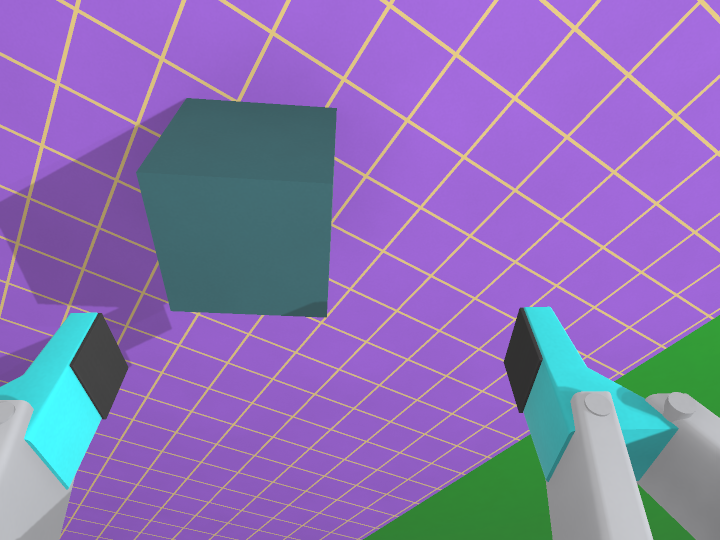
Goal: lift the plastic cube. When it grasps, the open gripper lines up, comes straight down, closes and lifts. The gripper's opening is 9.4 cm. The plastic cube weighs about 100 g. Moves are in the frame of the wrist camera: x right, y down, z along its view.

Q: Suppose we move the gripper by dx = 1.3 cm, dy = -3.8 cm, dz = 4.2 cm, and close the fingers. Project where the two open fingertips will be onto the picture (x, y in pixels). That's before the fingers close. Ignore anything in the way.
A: (221, 204) and (511, 201)

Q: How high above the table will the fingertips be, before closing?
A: 2.2 cm

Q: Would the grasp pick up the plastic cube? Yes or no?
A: No

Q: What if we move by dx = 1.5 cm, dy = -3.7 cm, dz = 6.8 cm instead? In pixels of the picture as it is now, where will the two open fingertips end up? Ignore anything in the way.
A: (246, 216) and (494, 214)
